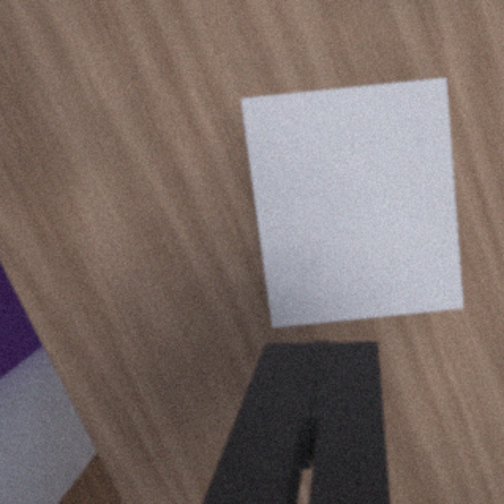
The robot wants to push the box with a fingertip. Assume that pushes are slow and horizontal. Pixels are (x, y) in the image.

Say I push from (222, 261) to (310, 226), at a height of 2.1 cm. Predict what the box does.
It slides along with almost no turn.
